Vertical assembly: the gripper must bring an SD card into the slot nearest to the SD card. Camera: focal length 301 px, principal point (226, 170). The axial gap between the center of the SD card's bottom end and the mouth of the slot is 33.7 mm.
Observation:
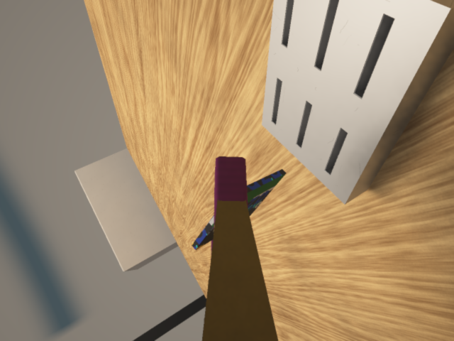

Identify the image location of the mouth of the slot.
(334, 153)
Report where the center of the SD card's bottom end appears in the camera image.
(265, 193)
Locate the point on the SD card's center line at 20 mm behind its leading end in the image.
(235, 210)
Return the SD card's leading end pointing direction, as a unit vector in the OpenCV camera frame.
[0.58, -0.21, 0.79]
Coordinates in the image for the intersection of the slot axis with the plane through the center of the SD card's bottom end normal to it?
(266, 192)
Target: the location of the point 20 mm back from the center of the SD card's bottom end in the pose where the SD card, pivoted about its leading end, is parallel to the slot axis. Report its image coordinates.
(218, 220)
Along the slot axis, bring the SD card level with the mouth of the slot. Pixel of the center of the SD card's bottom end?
(332, 155)
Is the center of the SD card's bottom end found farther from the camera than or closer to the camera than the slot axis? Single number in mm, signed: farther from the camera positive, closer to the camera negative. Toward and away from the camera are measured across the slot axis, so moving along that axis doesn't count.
2
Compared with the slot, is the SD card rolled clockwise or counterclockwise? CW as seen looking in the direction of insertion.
clockwise
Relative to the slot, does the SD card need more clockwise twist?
No.
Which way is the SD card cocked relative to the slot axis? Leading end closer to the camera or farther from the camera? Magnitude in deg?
34 degrees farther
